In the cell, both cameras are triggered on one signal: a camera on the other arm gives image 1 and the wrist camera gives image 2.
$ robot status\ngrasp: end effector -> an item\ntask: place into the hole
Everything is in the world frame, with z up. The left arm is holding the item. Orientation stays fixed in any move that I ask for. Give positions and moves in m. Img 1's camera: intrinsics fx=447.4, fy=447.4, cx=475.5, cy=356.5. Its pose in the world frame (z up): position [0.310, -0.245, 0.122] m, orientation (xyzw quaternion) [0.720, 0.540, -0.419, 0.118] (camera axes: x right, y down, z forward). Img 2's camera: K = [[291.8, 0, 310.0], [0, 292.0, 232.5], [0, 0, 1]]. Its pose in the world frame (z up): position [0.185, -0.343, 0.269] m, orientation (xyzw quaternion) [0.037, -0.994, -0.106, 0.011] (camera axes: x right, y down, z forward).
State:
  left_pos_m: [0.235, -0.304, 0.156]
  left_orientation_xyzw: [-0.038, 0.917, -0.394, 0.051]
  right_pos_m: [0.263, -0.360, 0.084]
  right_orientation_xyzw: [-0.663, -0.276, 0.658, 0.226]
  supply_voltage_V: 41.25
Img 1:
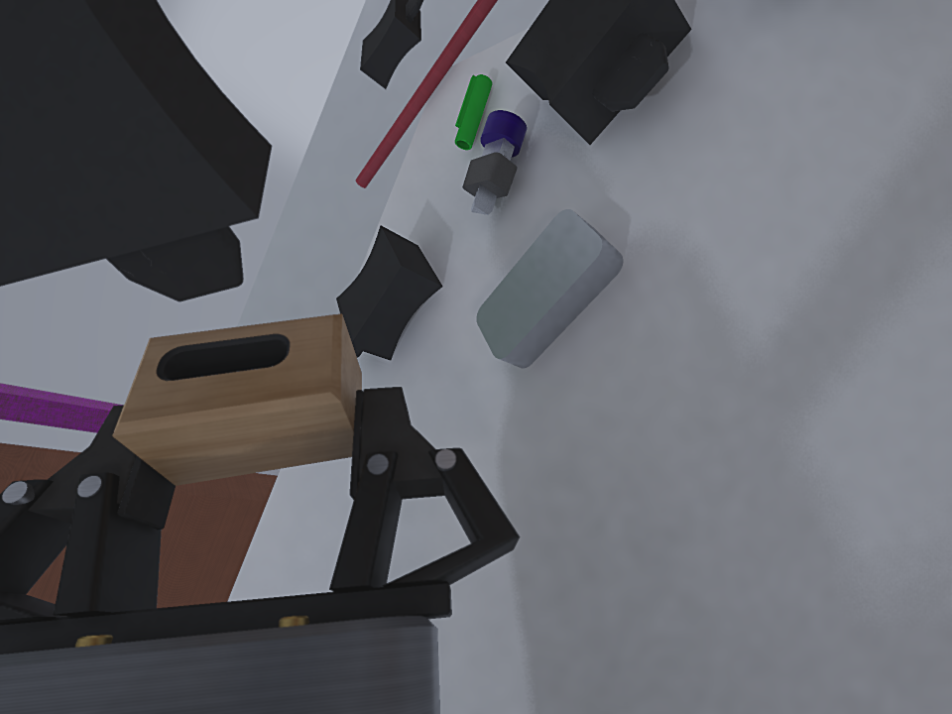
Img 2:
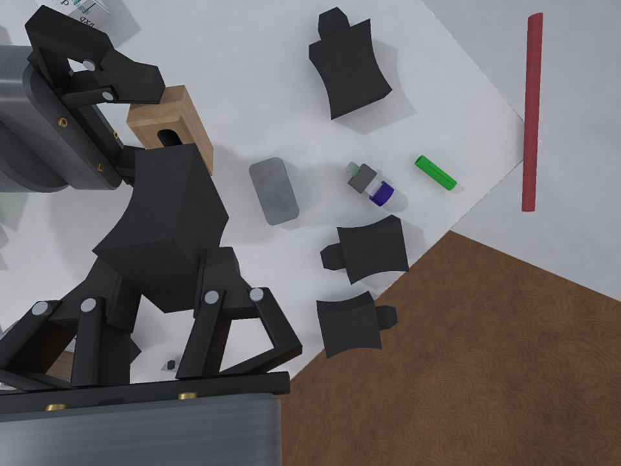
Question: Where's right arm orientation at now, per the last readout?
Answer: [-0.663, -0.276, 0.658, 0.226]

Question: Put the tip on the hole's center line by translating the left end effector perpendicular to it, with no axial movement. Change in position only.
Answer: [0.010, 0.002, 0.000]
